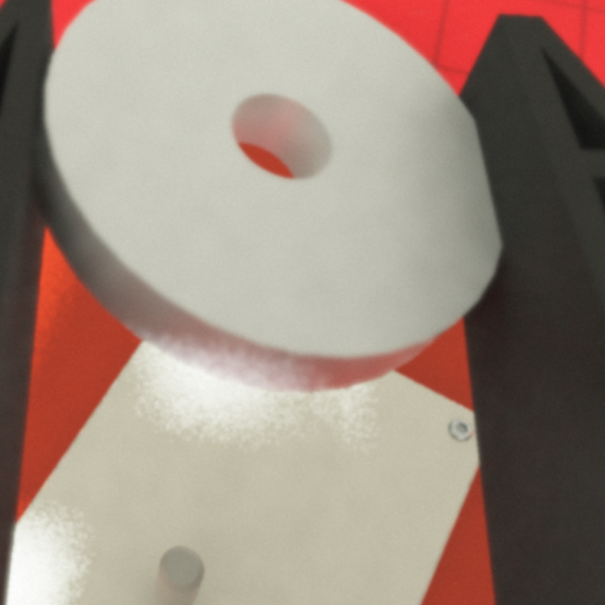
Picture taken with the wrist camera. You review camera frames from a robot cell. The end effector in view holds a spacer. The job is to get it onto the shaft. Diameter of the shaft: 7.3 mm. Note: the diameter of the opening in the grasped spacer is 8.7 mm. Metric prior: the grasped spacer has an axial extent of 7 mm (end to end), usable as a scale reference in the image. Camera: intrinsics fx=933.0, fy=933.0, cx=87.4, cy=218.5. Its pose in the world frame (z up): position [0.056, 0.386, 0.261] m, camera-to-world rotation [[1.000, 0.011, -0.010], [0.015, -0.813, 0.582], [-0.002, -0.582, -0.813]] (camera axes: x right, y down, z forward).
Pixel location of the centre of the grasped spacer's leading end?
[251, 182]
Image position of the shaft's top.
[182, 567]
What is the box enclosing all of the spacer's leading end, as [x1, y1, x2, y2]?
[29, 19, 458, 393]
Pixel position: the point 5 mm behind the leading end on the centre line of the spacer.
[274, 147]
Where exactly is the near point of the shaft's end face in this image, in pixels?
[178, 583]
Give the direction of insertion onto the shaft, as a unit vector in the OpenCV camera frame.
[0.00, 0.58, 0.81]
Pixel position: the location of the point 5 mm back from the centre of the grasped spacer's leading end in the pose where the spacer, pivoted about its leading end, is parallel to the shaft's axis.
[259, 145]
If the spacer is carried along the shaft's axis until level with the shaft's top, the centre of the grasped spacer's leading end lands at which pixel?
[173, 520]
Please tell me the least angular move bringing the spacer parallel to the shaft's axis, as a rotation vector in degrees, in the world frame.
[-1, -14, 0]
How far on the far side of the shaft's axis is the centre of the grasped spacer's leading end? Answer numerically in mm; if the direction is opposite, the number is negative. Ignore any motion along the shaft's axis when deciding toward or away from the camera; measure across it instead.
6.9
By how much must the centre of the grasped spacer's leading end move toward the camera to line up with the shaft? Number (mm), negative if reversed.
6.9
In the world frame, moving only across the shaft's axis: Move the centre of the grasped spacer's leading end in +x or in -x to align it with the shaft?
+x
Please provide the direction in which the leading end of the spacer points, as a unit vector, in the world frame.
[-0.24, 0.02, -0.97]
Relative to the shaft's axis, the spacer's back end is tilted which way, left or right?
right
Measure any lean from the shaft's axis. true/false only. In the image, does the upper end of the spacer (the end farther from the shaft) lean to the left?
false
